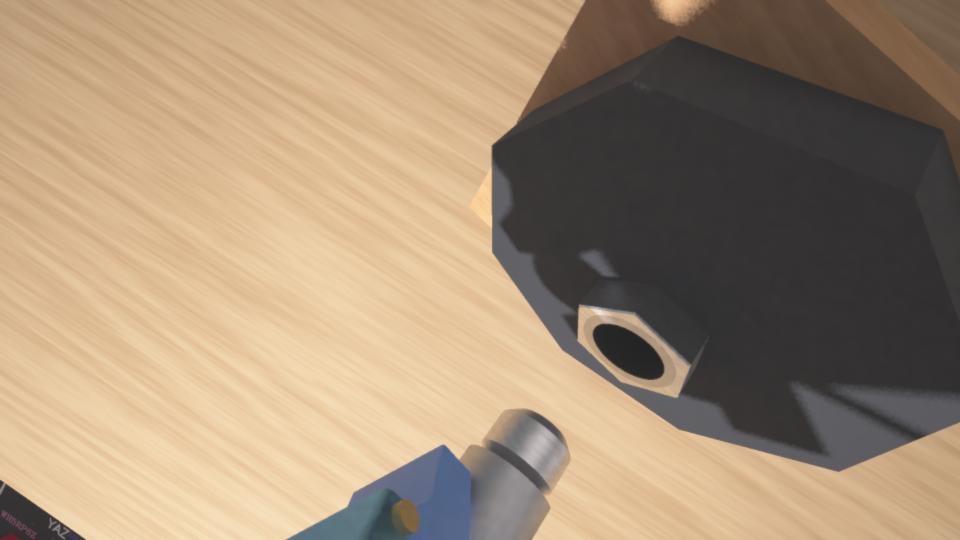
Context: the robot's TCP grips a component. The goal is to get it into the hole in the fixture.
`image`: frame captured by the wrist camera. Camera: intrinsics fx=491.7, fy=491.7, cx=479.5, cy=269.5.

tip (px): [541, 427]
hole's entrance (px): [627, 351]
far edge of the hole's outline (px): [615, 365]
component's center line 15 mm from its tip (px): [505, 481]
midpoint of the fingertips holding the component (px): [455, 529]
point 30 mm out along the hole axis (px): [558, 448]
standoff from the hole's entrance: 27.5 mm
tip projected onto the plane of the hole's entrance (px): [603, 344]
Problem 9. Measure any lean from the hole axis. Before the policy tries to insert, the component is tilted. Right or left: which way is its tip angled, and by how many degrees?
Left, 3 degrees
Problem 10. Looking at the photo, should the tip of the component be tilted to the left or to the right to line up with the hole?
To the right.
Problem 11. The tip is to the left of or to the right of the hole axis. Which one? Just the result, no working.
left
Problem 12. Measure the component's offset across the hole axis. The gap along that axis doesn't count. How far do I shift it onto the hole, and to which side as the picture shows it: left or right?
5.7 mm to the right
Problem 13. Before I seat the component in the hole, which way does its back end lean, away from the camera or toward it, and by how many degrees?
Toward the camera, by 2 degrees.
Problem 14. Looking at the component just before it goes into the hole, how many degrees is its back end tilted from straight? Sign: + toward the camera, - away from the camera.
+2°
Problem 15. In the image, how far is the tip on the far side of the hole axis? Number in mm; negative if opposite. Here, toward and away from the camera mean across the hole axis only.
4.1
